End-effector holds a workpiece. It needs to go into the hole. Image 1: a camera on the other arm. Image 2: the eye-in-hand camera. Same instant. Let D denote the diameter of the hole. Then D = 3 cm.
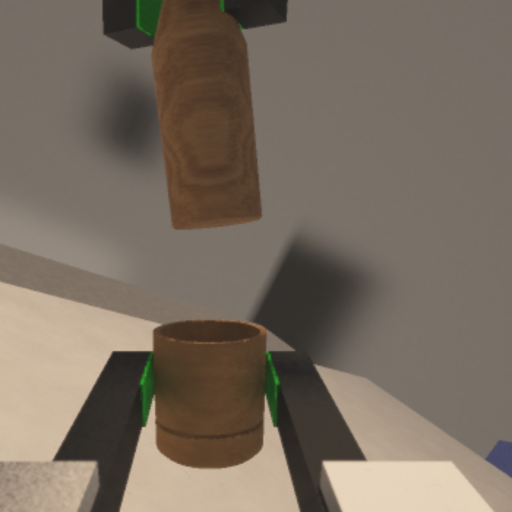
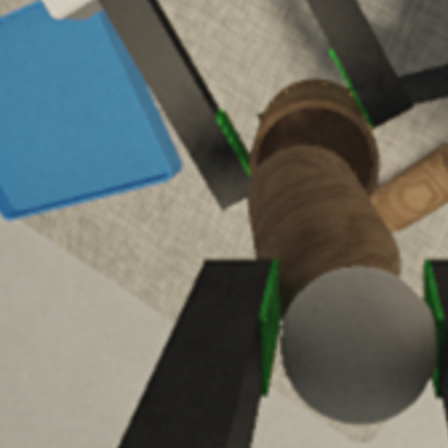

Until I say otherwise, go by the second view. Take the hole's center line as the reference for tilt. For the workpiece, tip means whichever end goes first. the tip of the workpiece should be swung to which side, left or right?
right
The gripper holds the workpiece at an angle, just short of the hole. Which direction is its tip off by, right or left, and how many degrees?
Left, 7 degrees
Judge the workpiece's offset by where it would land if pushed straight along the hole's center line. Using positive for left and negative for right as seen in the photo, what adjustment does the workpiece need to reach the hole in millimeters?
-2.3 mm
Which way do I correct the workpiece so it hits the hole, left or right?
right
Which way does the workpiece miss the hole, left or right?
left
